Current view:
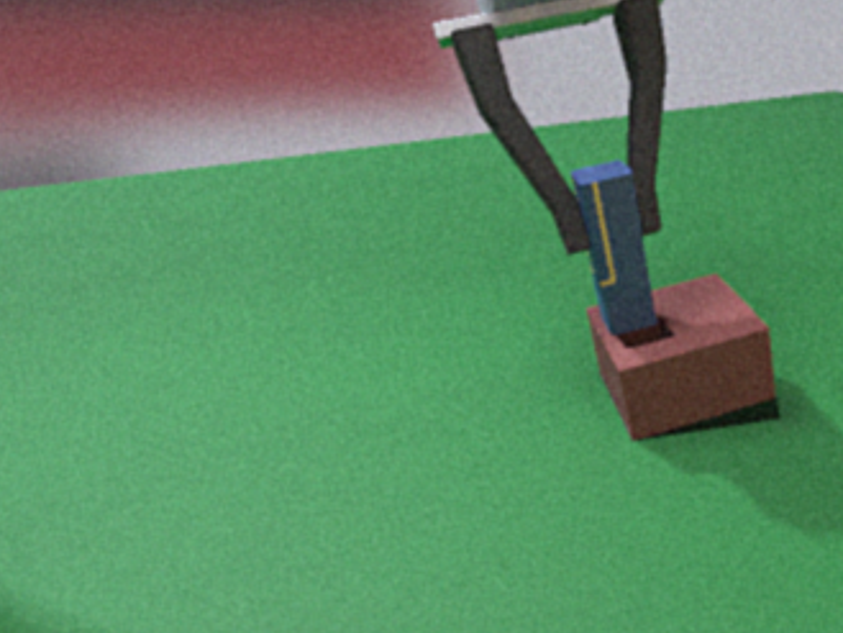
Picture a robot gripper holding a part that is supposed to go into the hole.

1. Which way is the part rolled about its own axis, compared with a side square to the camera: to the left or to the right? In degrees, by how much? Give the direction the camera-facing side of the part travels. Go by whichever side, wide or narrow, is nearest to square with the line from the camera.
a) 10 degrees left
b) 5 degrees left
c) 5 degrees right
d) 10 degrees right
d

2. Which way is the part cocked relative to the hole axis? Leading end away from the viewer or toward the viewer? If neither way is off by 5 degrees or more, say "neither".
neither

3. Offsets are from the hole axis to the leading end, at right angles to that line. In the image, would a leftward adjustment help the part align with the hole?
No

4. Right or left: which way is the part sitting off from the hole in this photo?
left

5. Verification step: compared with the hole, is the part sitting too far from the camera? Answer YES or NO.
YES

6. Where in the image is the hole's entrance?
(644, 331)

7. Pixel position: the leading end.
(628, 319)

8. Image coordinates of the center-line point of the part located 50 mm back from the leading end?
(608, 213)

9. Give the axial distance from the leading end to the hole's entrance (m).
0.0020 m

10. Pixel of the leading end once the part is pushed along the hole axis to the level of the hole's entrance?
(629, 323)
